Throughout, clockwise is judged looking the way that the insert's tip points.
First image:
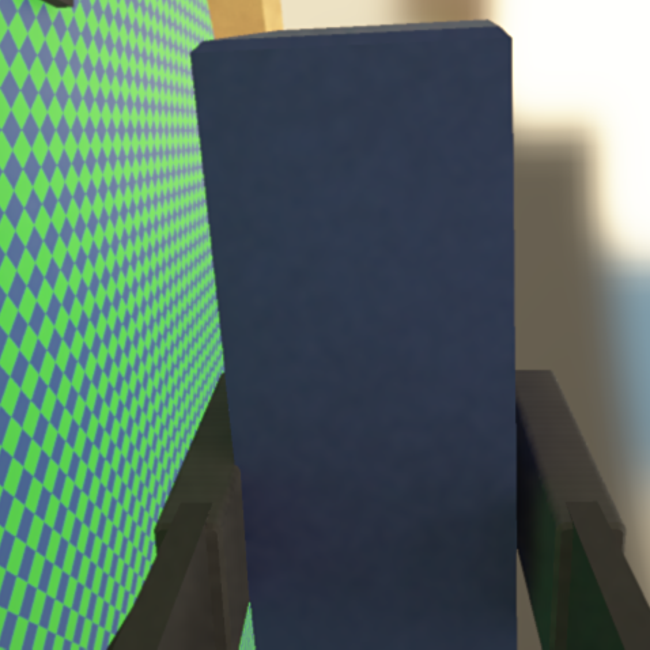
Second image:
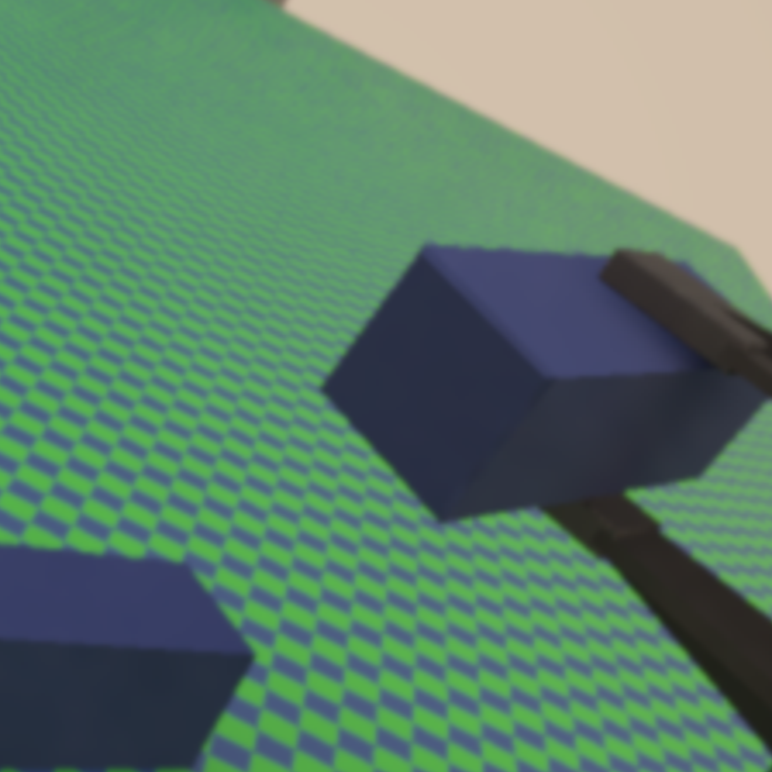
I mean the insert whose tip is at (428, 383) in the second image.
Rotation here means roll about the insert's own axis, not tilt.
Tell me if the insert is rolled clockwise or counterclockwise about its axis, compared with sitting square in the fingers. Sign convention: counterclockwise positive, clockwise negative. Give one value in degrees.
6
